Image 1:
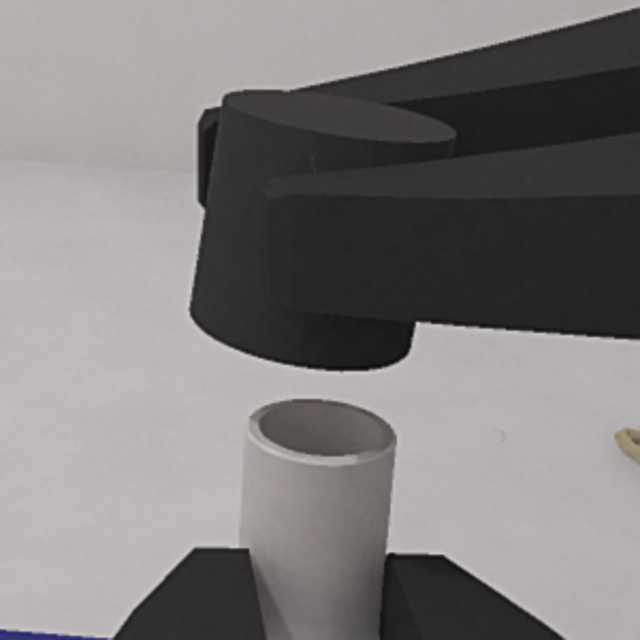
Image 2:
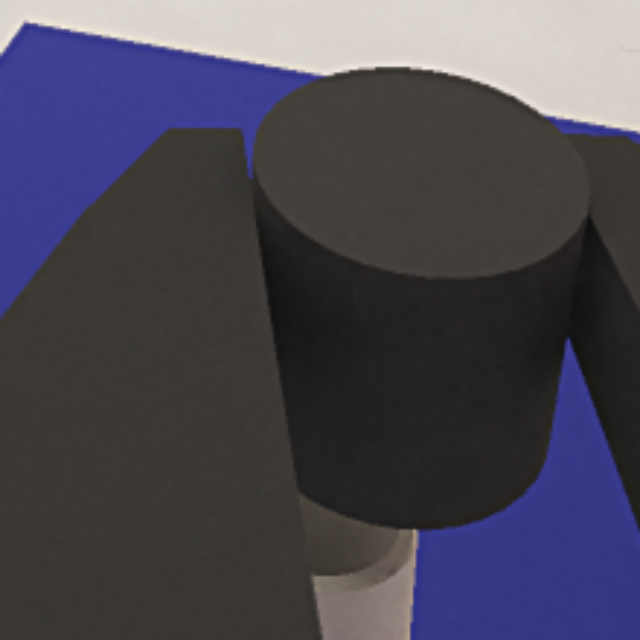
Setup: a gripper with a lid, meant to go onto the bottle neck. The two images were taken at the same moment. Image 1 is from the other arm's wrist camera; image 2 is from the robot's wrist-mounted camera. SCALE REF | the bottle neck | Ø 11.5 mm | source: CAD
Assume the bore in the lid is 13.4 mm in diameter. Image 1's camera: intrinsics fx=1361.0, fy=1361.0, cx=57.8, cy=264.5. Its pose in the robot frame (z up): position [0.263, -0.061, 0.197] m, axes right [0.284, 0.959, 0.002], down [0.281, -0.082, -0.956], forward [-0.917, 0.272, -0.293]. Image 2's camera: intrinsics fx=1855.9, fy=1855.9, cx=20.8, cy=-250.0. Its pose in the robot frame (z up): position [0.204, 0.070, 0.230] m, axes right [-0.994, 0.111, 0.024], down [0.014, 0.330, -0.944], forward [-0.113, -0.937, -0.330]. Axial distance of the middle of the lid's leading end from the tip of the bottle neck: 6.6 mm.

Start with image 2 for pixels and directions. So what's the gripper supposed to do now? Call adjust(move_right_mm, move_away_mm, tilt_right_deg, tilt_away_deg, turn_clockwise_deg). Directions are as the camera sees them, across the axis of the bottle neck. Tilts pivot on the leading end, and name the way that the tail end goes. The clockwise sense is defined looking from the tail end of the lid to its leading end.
adjust(-3.9, -1.6, -2, 7, 0)
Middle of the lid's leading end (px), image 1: (298, 330)
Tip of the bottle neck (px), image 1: (320, 428)
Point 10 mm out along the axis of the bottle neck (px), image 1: (329, 307)
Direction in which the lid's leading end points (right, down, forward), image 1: [-0.12, 0.95, 0.30]
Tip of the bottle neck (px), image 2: (315, 514)
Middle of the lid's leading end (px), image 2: (391, 409)
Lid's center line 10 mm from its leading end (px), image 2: (406, 271)
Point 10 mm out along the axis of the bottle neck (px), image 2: (323, 368)
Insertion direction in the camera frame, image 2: [0.01, 0.95, 0.33]
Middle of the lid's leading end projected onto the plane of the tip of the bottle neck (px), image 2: (384, 504)
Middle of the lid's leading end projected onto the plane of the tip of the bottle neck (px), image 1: (293, 407)
